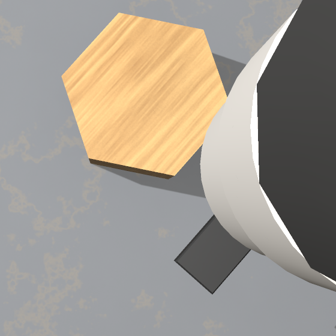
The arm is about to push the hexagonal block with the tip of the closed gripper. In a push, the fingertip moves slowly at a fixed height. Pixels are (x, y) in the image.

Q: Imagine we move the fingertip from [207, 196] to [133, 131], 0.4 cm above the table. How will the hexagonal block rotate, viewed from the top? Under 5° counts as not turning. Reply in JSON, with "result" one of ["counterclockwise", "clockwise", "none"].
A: {"result": "clockwise"}
